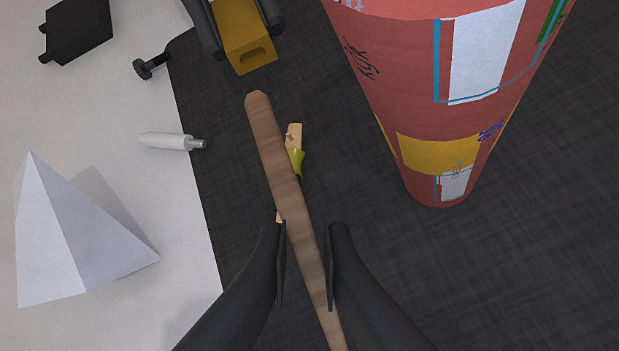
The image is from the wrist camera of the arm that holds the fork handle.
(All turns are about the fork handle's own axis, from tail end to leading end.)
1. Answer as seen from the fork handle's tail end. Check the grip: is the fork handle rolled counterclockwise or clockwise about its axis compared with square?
Counterclockwise

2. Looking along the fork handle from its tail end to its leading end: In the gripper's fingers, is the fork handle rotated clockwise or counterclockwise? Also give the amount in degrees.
Counterclockwise, 13°

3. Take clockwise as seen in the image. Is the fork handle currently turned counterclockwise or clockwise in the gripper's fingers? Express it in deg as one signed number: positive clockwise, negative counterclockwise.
-13

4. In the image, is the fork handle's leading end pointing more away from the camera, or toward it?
Away
